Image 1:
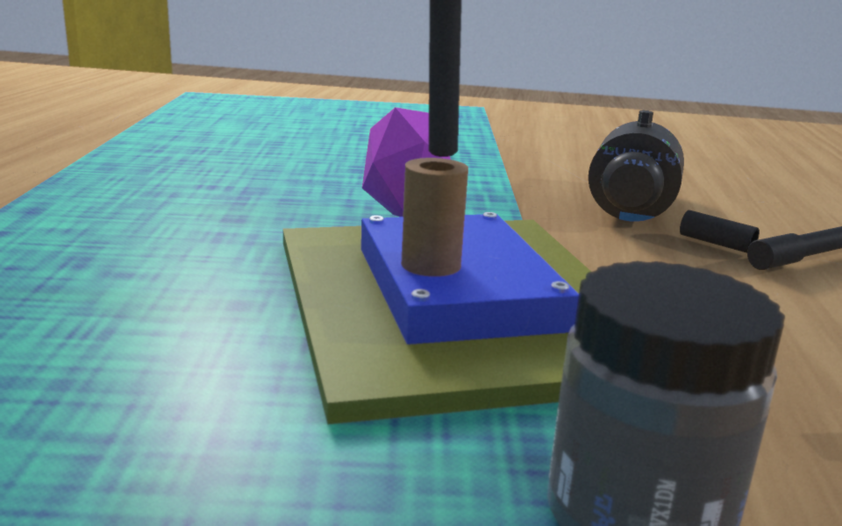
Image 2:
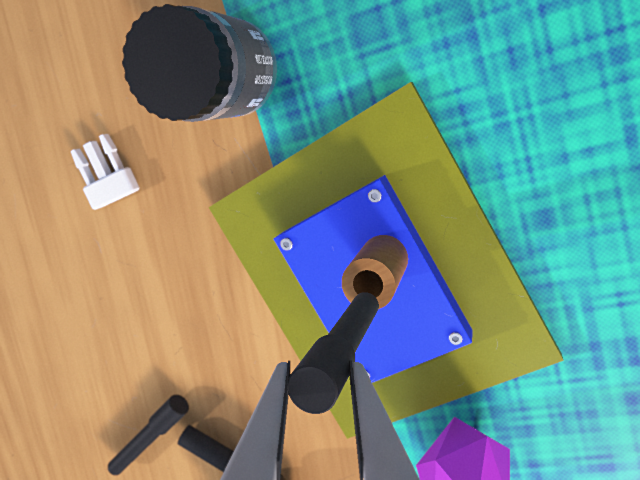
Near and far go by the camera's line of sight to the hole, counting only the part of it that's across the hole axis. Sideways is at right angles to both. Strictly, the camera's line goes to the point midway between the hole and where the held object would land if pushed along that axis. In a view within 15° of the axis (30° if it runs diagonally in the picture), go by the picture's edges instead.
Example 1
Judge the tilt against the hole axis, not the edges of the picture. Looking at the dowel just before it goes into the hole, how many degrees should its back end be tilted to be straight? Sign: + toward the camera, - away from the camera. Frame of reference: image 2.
-5°
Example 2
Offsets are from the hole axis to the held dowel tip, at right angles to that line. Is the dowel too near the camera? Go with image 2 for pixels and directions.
No
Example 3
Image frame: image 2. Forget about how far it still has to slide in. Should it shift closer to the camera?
Yes
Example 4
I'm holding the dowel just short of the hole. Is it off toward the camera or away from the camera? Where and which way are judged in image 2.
It's off away from the camera.
